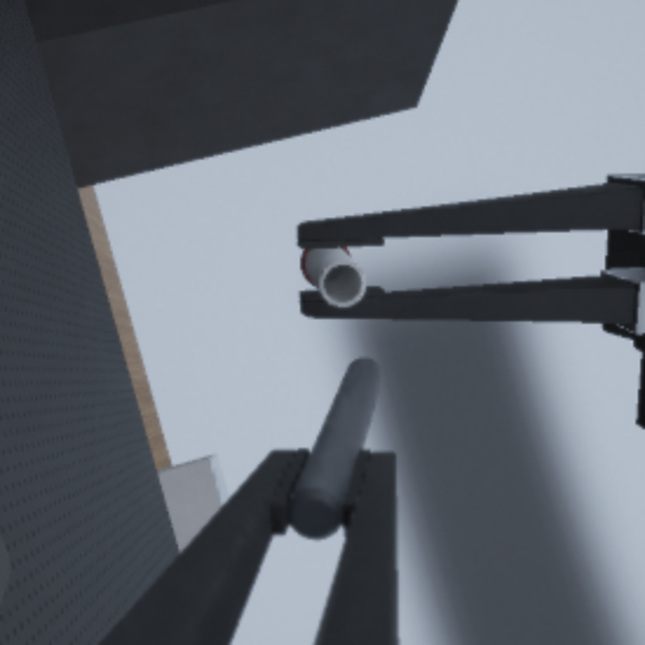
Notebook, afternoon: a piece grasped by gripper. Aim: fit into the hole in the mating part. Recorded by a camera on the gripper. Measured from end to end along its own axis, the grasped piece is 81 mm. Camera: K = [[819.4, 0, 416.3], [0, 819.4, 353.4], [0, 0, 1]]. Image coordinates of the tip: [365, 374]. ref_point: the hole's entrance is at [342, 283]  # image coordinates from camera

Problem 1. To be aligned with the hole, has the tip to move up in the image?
yes
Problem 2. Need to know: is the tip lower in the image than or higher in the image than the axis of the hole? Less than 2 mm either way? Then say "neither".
lower
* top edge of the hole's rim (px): [342, 264]
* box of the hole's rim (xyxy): [323, 264, 361, 302]
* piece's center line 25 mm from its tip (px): [353, 405]
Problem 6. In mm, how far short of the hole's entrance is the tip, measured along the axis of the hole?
Can't tell exactly when looking along the axis: roughly 7 to 30 mm. A side view would settle it.
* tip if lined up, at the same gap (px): [350, 293]
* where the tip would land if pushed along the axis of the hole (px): [357, 360]
